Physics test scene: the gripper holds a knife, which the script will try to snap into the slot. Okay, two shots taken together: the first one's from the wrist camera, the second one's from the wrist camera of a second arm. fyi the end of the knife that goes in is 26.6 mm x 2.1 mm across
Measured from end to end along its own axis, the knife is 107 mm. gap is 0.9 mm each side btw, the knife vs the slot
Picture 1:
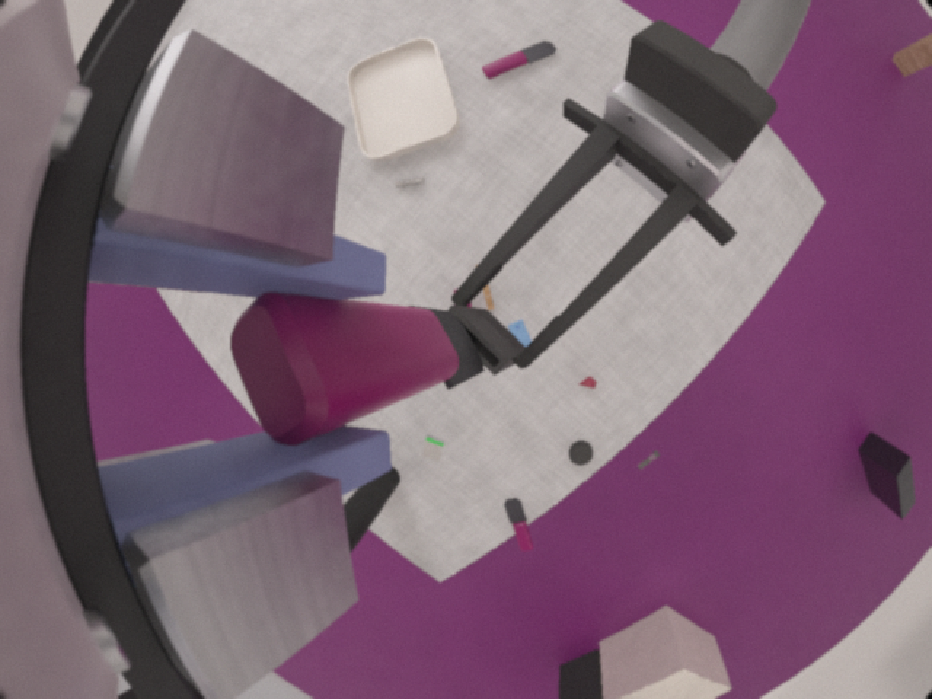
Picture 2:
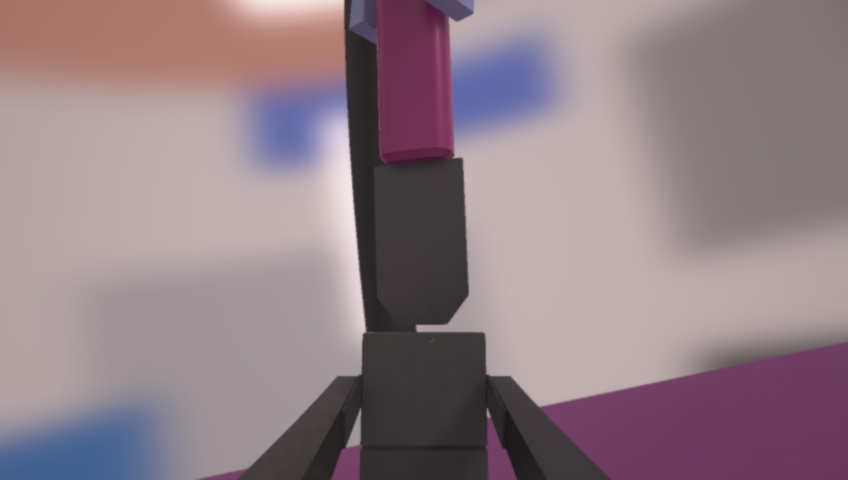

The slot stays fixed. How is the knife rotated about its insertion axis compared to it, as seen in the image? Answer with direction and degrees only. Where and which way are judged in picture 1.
clockwise 16 degrees
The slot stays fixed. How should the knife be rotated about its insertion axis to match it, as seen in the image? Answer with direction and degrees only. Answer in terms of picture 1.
counterclockwise 16 degrees
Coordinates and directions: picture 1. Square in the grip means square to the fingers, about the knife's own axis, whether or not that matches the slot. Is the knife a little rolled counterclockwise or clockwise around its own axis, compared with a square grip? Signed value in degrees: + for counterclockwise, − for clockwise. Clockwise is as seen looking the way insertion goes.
29
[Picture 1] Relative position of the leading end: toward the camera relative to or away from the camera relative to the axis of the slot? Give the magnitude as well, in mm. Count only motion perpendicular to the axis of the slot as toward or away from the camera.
0 mm
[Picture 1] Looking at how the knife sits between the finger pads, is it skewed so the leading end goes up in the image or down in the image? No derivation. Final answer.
up
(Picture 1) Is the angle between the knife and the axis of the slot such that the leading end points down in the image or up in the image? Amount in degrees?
0°
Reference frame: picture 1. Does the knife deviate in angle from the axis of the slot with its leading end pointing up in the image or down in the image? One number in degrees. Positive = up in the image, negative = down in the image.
0
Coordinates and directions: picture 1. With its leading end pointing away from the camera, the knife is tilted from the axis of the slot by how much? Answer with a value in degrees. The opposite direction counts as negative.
4
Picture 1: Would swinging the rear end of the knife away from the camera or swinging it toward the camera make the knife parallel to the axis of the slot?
away
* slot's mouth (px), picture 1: (472, 339)
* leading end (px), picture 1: (470, 341)
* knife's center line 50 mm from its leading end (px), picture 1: (423, 348)
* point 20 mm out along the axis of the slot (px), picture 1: (455, 342)
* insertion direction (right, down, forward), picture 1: [0.33, -0.07, 0.94]
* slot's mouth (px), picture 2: (424, 332)
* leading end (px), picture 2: (423, 324)
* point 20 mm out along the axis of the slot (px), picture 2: (424, 261)
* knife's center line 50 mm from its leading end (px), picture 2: (417, 151)
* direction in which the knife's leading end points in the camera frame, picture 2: [0.03, 0.99, -0.11]
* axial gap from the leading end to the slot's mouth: 2 mm
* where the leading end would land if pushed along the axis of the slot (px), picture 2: (423, 332)
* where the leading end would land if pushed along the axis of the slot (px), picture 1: (472, 341)
